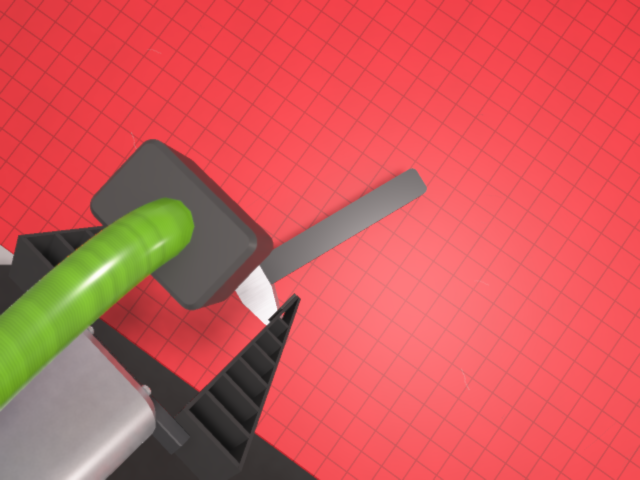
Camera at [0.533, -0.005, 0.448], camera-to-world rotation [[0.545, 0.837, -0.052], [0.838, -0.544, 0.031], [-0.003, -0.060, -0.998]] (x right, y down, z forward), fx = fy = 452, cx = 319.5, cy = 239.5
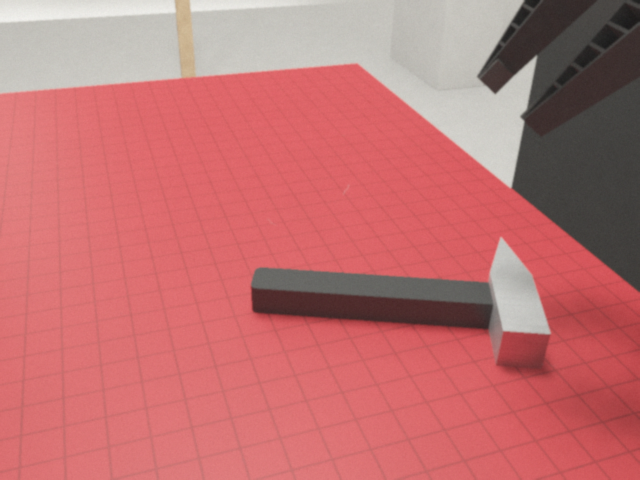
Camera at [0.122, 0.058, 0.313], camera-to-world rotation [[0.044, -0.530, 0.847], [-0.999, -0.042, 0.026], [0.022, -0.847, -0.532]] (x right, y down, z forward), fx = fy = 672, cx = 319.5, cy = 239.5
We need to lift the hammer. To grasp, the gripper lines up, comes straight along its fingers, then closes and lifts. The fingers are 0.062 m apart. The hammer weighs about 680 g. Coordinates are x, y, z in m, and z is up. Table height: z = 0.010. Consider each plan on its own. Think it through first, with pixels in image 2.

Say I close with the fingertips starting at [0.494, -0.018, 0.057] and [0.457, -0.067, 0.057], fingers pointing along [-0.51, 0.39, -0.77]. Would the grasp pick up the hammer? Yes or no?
Open fingertips: [449, 273] and [537, 311]
Their height above the table: 0.047 m
Way in: clear.
Between the pads: nothing. They close 0.016 m short of it.
Answer: No

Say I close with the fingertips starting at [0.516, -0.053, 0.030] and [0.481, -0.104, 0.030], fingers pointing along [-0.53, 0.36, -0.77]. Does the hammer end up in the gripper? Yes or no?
Open fingertips: [490, 289] and [575, 323]
Their height above the table: 0.020 m
Way in: a finger hits the hammer at [500, 265].
Answer: No
